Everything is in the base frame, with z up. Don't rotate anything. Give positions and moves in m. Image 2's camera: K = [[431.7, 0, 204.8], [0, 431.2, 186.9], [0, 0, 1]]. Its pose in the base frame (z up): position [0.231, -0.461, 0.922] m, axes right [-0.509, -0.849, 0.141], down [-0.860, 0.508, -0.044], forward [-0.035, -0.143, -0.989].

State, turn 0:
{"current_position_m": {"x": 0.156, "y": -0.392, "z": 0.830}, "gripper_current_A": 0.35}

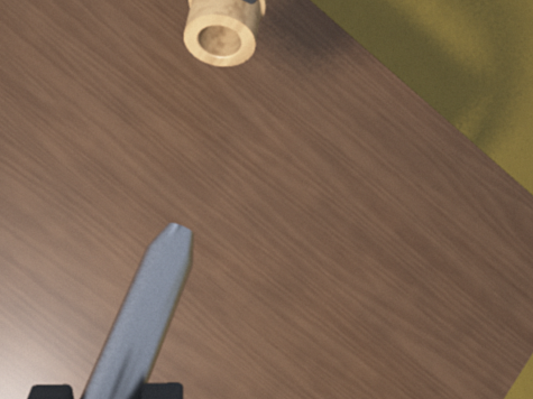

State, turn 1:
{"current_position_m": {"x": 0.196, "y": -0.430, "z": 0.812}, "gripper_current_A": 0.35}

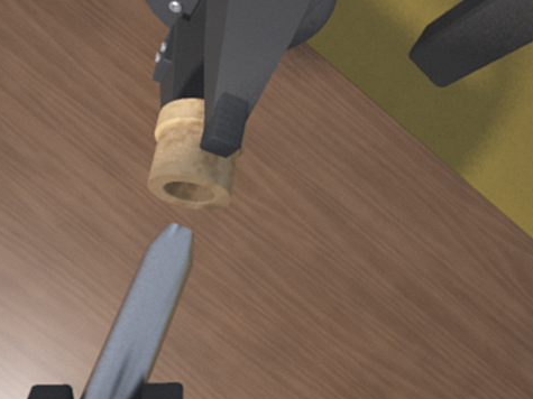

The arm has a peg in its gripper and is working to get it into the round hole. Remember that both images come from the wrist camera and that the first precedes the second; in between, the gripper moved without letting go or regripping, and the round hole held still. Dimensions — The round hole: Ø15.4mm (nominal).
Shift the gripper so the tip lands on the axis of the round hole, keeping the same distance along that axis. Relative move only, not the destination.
{"x": -0.001, "y": 0.000, "z": -0.002}
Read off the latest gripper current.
0.35 A
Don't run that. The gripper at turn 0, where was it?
{"x": 0.156, "y": -0.392, "z": 0.830}
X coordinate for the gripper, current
0.196 m
